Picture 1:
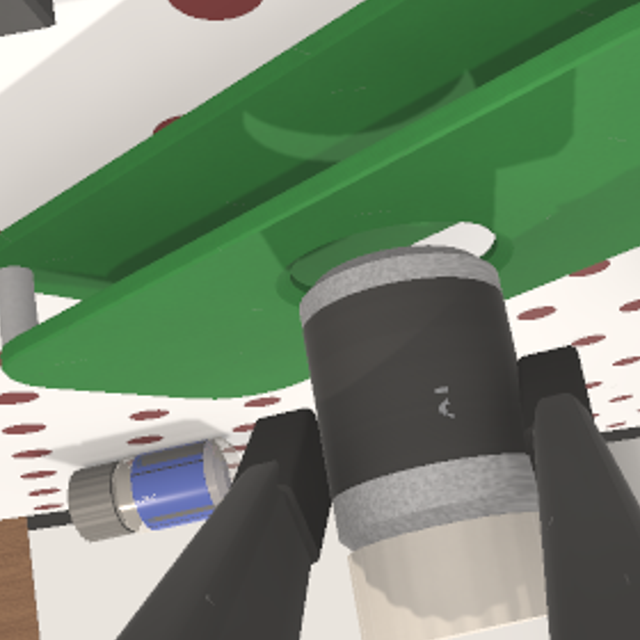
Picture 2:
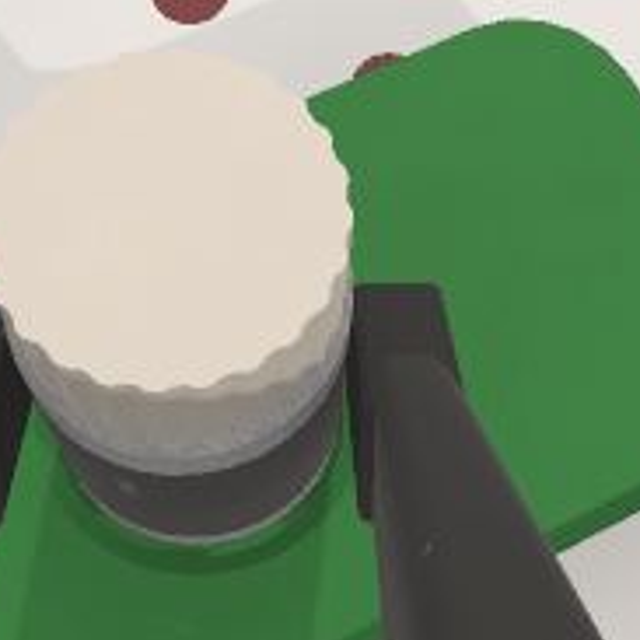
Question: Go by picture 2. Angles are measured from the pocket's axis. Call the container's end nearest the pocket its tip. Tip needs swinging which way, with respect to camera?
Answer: Toward the camera.
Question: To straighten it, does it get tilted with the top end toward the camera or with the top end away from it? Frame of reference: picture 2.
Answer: Top away
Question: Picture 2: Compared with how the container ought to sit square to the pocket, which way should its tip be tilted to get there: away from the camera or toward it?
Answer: Toward it
